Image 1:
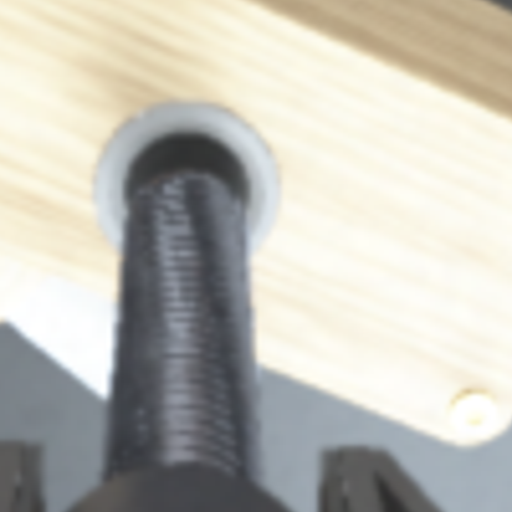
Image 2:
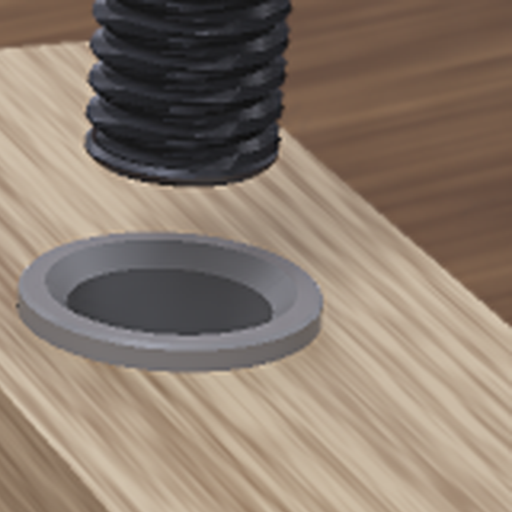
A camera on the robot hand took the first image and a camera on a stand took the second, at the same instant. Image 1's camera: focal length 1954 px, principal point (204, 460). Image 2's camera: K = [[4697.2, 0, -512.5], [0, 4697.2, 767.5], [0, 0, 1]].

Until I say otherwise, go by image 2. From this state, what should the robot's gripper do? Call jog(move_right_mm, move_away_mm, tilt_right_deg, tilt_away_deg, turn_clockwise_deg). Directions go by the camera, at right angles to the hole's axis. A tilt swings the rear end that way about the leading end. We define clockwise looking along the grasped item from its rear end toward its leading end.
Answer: jog(0.0, 0.0, 0, 0, 0)
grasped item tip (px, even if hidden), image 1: (186, 229)
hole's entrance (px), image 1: (186, 196)
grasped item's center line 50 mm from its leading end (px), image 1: (183, 412)
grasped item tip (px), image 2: (180, 154)
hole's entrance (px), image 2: (170, 286)
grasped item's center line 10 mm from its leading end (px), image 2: (190, 34)
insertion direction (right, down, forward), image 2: [0.00, 0.88, 0.47]
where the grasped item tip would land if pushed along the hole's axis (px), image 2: (170, 286)
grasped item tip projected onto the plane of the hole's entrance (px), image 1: (186, 196)

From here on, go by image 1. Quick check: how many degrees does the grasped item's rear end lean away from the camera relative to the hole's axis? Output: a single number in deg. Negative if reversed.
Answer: 0
